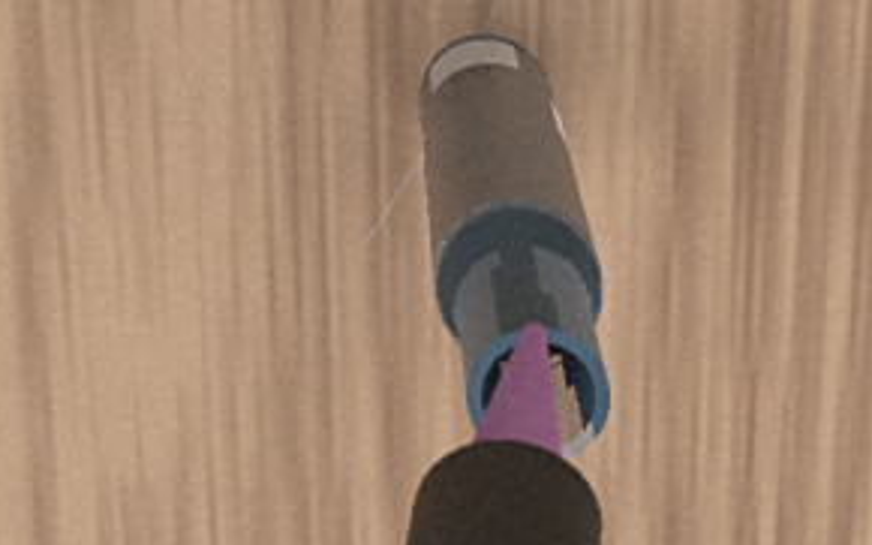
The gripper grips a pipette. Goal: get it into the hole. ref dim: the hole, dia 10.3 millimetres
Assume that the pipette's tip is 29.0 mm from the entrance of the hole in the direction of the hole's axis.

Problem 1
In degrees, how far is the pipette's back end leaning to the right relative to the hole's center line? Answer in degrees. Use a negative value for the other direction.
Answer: -9
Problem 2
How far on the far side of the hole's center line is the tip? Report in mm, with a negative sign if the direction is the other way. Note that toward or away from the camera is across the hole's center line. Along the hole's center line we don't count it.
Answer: -14.6
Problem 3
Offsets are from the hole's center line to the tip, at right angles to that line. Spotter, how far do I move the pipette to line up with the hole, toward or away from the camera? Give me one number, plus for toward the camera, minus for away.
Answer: -14.6 mm
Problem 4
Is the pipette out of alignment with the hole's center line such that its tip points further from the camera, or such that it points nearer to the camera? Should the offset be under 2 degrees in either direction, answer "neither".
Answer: Nearer
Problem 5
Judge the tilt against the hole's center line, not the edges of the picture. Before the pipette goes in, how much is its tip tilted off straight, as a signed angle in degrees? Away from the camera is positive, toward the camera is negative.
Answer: -11°
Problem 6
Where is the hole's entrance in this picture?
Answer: (538, 397)
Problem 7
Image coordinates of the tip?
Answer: (534, 333)
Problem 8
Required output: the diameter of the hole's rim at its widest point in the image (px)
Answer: 115
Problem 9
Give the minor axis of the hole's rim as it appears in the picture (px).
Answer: 109
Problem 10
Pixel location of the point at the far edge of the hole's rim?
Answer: (548, 450)
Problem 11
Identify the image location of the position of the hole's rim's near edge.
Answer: (528, 342)
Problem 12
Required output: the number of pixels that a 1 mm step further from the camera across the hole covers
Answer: 10.7
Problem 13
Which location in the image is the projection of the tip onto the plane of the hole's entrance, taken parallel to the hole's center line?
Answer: (516, 237)
